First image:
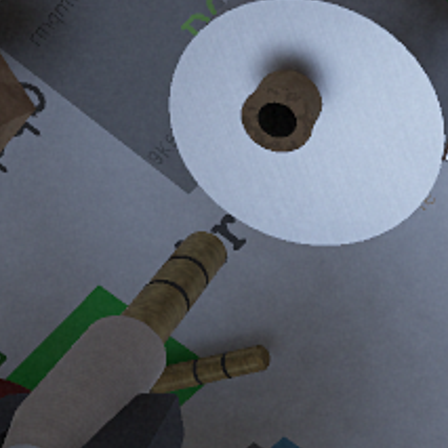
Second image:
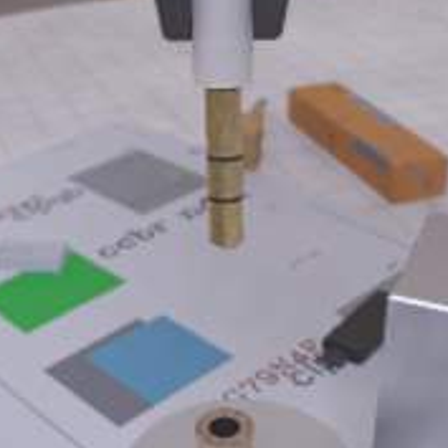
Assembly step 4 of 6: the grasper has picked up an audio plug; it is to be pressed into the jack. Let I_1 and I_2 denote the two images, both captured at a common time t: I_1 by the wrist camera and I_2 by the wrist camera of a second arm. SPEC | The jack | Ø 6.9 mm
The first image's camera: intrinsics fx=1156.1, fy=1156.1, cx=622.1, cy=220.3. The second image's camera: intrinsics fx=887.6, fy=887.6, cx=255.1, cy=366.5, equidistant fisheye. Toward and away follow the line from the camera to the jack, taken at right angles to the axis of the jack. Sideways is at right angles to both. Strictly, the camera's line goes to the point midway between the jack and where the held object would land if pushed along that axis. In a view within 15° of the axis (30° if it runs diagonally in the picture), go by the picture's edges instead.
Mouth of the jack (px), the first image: x=277, y=120
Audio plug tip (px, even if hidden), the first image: x=206, y=248
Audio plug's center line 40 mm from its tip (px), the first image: x=89, y=396
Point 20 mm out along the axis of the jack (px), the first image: x=245, y=172
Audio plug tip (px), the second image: x=226, y=244
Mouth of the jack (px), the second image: x=224, y=427
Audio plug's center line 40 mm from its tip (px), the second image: x=222, y=23
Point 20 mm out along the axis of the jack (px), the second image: x=222, y=351
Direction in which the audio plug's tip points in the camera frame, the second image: [0.00, 0.86, 0.52]
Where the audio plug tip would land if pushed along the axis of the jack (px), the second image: x=230, y=427
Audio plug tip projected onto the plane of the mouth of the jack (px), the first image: x=284, y=120
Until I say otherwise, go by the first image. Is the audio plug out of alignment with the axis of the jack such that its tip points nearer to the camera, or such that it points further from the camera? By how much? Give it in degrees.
Further, 5 degrees
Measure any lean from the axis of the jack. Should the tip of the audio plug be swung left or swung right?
It should be swung left.
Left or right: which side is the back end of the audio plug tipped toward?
Left
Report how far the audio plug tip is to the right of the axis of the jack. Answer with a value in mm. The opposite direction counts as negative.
1.0
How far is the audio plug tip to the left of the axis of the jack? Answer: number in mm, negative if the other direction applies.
-1.0
